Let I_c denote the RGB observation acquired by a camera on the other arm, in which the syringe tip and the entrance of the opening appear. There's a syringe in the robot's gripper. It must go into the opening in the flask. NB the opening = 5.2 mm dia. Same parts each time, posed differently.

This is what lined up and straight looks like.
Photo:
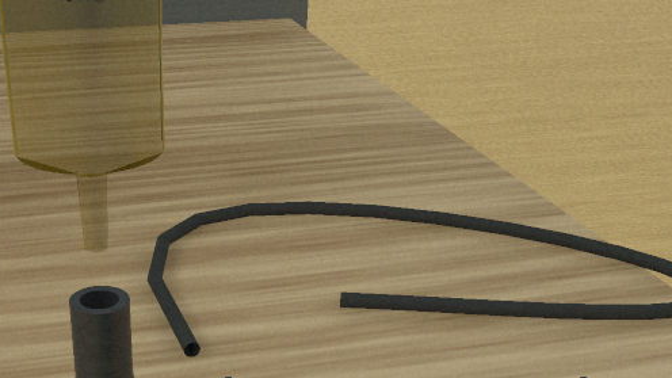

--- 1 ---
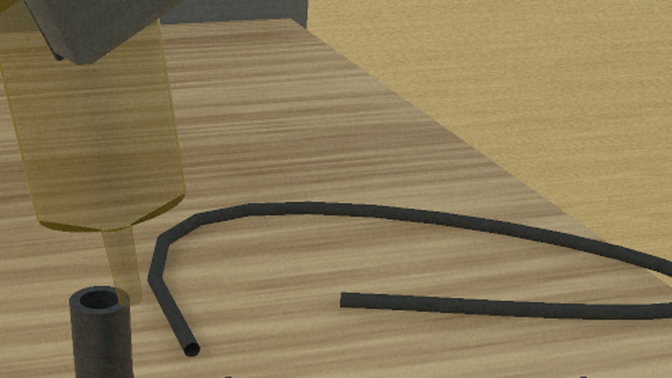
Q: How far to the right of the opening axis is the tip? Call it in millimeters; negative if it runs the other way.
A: 4
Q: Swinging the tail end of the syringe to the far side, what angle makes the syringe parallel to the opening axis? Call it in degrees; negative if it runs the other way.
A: -3
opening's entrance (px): x=99, y=299
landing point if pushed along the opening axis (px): x=131, y=323
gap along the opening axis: 3 mm

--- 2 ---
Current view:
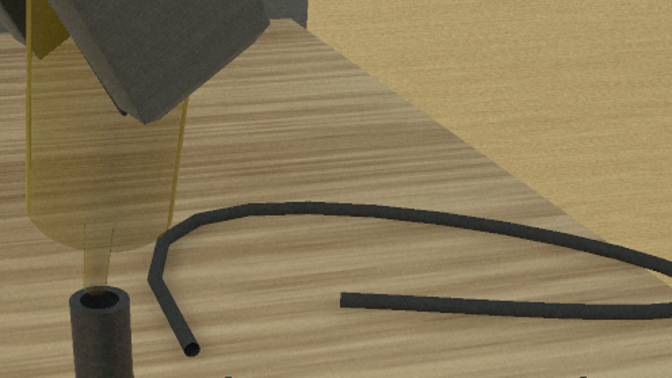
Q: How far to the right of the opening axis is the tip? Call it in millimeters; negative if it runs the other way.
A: -1
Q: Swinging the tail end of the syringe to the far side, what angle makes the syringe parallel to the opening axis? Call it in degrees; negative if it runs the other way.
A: 14
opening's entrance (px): x=99, y=299
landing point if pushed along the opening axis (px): x=95, y=294
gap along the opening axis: 1 mm
